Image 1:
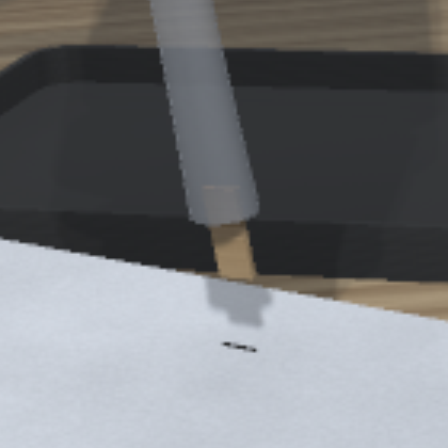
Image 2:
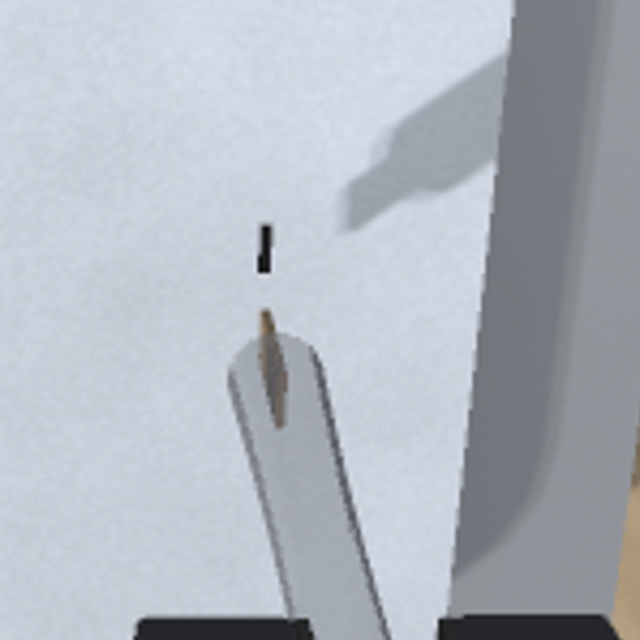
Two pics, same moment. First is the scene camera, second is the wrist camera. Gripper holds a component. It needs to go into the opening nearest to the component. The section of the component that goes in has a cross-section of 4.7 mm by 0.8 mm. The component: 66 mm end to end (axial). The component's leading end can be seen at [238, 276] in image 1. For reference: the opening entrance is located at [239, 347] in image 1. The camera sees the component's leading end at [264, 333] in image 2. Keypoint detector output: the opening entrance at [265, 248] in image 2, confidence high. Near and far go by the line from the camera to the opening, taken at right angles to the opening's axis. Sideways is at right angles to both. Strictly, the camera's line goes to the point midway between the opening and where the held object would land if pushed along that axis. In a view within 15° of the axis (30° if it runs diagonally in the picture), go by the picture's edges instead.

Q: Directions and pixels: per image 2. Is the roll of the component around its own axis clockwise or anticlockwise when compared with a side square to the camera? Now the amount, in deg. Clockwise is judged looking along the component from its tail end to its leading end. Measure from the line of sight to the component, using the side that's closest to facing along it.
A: 14° clockwise

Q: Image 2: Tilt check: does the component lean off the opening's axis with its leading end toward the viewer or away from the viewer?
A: away

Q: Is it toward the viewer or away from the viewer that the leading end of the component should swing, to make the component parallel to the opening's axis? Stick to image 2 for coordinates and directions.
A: toward

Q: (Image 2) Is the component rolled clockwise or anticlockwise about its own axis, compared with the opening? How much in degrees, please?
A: 1° anticlockwise

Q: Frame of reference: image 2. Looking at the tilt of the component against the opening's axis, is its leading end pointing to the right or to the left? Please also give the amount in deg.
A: 4° right

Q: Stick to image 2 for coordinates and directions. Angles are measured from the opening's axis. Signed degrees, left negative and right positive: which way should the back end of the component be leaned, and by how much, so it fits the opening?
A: +4°
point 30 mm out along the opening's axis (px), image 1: [223, 101]
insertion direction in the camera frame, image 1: [0.04, 0.88, 0.47]
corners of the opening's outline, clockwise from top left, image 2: [260, 223], [273, 223], [269, 273], [257, 273]
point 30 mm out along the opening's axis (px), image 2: [354, 458]
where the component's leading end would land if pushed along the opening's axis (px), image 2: [238, 269]
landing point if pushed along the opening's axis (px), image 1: [243, 355]

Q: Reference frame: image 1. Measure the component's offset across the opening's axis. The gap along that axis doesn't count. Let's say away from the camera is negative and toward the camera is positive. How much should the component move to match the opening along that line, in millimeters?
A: -2.9 mm
